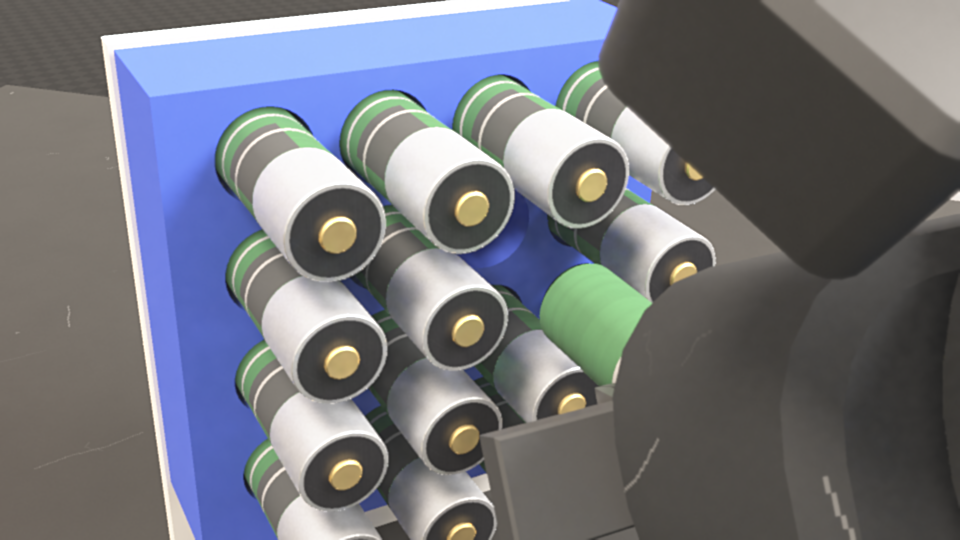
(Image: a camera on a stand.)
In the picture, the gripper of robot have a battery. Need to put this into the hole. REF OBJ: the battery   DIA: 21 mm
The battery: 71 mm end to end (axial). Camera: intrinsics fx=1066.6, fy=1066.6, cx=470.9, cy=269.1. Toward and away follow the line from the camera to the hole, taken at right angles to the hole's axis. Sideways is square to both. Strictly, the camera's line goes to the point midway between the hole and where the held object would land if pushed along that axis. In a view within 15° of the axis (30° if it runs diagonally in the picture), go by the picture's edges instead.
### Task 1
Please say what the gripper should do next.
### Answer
It's lined up and straight, so slide it straight in.
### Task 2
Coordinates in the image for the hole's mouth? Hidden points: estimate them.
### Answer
x=490, y=226
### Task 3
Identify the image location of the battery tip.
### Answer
x=578, y=304
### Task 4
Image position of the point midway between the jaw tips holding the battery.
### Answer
x=662, y=384
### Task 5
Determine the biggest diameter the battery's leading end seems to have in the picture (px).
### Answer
91 px
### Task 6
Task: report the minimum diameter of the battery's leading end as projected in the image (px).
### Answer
64 px
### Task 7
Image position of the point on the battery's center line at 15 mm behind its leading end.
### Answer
x=615, y=335
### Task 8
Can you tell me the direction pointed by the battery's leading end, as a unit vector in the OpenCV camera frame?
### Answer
[-0.47, -0.43, 0.77]
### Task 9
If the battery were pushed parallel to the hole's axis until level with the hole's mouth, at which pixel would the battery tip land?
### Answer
x=490, y=230
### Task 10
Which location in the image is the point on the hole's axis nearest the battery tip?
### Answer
x=578, y=300
